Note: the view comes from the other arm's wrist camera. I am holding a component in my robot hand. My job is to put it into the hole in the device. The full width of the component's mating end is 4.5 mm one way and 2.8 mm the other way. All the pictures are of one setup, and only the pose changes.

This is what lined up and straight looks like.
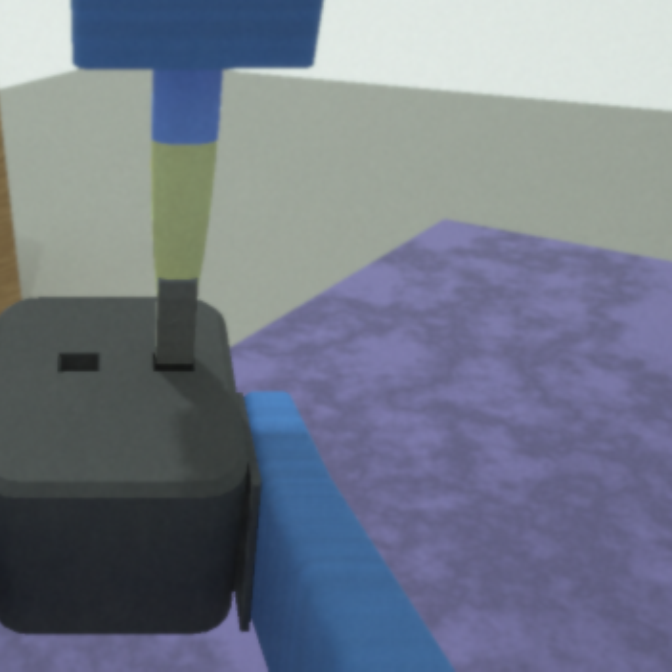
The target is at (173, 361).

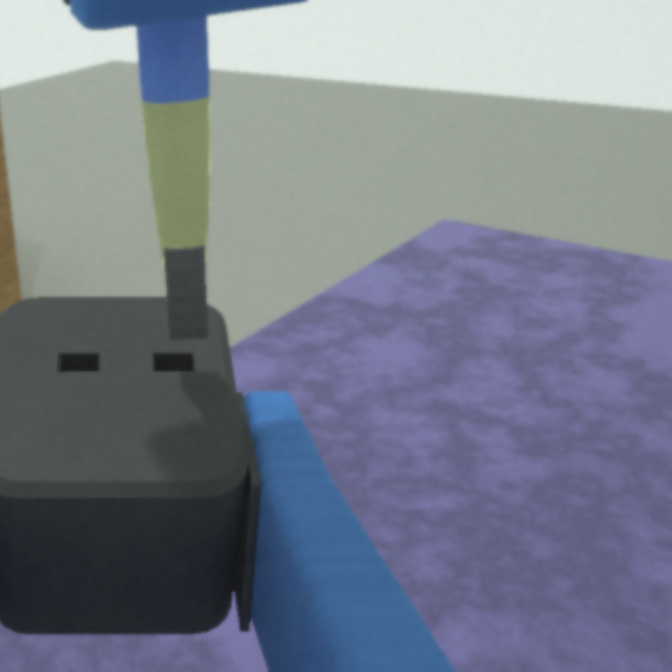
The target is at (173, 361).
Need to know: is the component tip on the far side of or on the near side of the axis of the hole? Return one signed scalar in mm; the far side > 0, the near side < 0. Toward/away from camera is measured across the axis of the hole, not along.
-0.9

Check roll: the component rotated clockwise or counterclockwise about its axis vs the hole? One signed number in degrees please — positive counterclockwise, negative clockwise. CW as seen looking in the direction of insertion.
-0.5
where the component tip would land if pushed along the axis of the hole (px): (186, 367)
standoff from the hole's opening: 5.6 mm

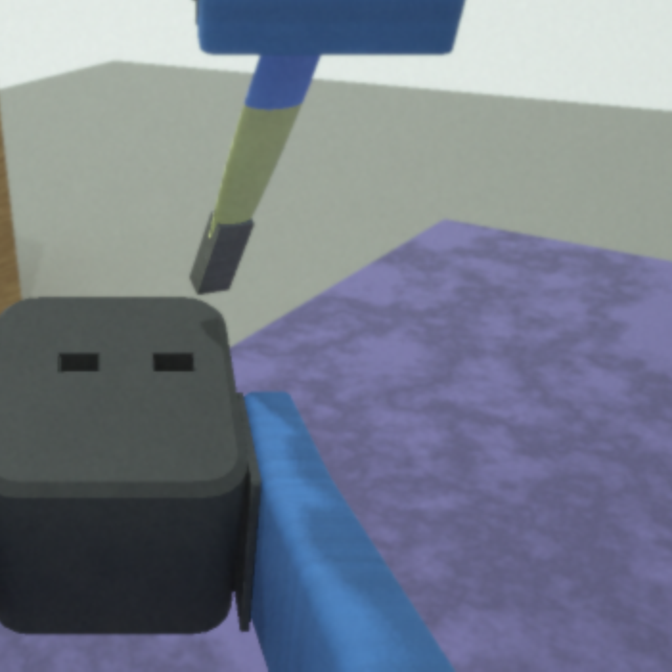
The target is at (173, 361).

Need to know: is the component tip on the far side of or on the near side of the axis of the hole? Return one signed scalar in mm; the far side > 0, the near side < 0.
9.4

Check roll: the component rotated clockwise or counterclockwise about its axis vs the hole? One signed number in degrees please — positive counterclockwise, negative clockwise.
18.9
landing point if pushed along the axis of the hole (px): (206, 314)
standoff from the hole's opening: 4.9 mm

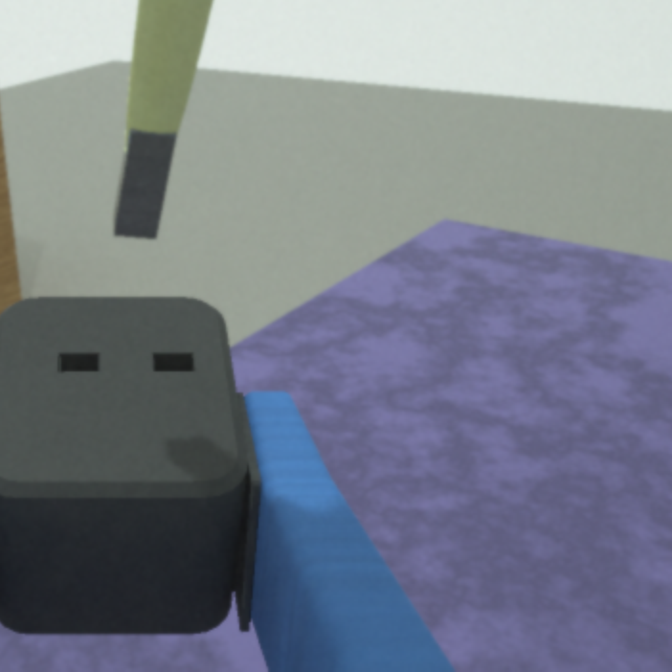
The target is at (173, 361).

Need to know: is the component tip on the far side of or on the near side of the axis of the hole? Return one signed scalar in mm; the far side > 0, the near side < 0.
-5.2

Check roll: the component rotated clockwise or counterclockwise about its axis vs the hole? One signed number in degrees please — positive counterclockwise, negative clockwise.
1.9
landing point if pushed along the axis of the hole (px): (131, 390)
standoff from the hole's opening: 22.7 mm

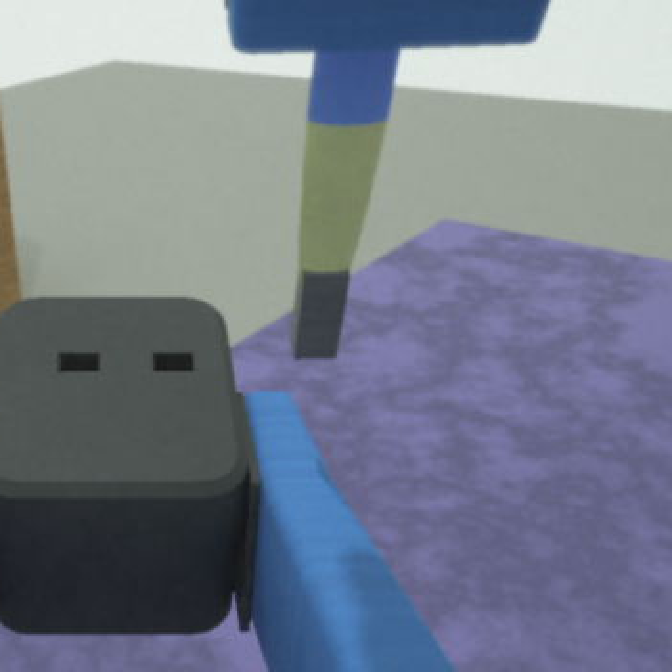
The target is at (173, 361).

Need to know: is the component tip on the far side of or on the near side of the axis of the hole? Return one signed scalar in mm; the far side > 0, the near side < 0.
-7.8

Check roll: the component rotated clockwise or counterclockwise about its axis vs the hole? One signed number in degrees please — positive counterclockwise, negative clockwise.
0.0
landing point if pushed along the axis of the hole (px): (300, 424)
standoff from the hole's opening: 11.2 mm

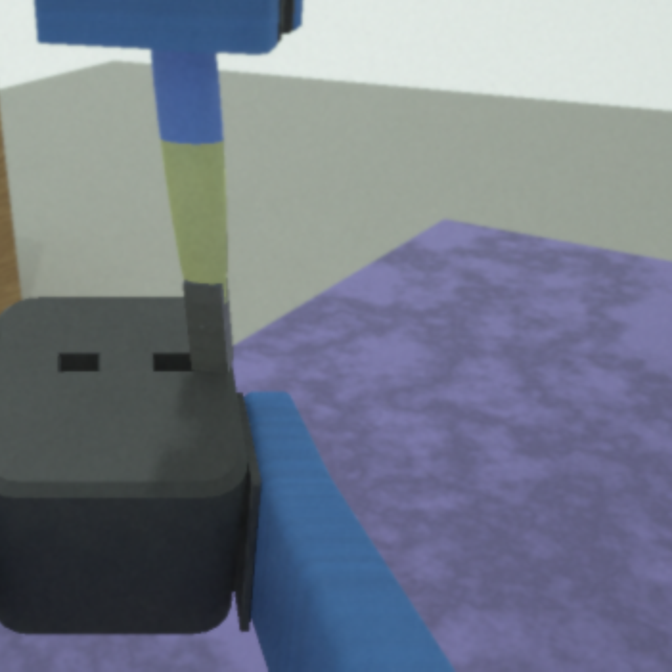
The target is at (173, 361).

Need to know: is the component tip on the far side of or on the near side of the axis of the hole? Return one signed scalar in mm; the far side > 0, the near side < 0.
-0.5

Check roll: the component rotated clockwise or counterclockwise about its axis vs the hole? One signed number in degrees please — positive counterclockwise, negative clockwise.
-20.5
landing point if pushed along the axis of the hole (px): (212, 367)
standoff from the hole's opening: 0.5 mm
